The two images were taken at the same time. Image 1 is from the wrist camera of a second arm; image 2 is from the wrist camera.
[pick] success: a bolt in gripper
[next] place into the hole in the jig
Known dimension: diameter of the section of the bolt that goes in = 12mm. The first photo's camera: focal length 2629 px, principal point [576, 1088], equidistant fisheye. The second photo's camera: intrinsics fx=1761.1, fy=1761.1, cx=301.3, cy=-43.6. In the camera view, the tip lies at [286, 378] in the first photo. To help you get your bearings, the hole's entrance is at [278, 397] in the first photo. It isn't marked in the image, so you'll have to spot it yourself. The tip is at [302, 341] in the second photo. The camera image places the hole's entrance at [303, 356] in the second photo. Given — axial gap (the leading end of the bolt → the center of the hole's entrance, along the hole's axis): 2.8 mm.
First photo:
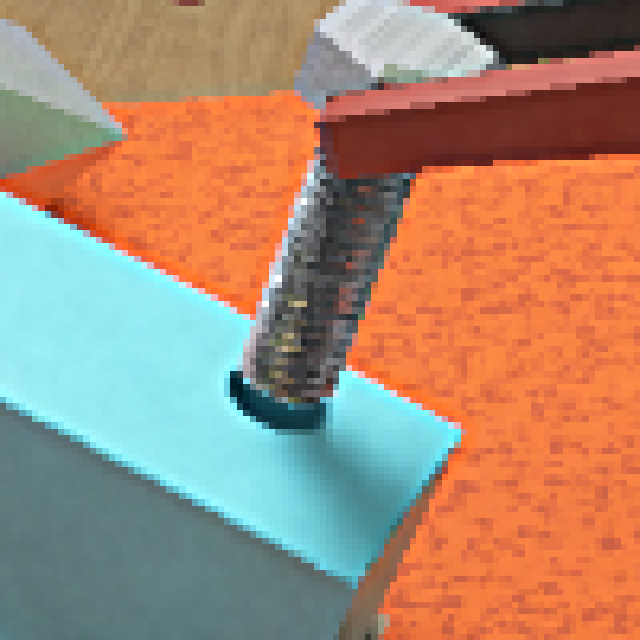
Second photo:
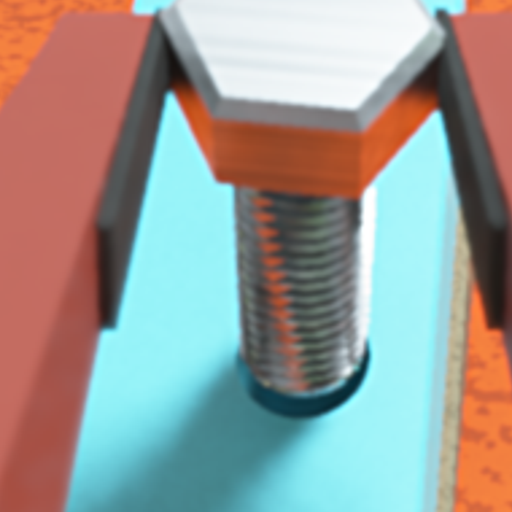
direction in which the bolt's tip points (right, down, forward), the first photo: [-0.36, 0.64, 0.68]
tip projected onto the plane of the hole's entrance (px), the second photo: [304, 356]
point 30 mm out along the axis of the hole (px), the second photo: [278, 177]
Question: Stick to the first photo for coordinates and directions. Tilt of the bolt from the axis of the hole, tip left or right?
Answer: right
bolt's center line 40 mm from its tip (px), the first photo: [397, 82]
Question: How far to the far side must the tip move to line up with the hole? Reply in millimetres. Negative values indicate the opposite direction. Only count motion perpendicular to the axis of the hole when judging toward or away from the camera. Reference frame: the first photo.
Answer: -0.1
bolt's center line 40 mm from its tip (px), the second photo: [302, 65]
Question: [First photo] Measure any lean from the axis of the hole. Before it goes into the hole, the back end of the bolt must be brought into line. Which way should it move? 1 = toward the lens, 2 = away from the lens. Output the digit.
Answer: 1
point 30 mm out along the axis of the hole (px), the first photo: [365, 192]
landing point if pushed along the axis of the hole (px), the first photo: [278, 396]
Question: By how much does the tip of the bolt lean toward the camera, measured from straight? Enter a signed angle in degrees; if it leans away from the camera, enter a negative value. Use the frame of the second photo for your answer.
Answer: 2°
